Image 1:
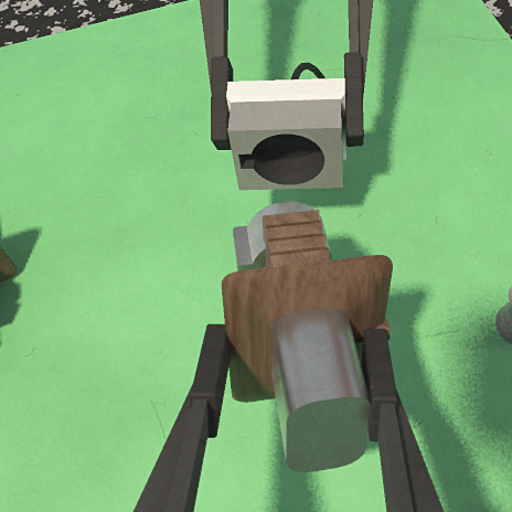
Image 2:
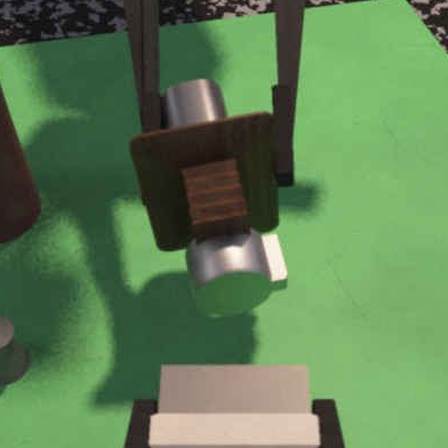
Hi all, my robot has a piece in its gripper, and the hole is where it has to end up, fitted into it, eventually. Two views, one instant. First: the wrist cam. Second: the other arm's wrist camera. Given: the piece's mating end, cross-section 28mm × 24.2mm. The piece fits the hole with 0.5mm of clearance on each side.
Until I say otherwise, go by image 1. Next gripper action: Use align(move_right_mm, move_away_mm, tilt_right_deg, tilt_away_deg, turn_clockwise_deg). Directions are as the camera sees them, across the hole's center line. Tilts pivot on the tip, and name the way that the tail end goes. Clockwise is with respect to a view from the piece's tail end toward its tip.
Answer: align(0.3, 2.6, -10, 6, -5)
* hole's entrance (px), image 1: (287, 160)
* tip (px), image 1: (284, 228)
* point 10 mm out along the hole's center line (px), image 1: (286, 182)
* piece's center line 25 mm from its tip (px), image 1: (297, 290)
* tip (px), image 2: (234, 294)
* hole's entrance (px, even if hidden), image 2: (234, 393)
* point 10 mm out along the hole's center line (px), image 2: (234, 361)
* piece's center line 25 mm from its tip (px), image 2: (219, 226)
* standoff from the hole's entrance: 31.4 mm
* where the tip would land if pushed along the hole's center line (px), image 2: (234, 388)
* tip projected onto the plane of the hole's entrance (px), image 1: (287, 155)
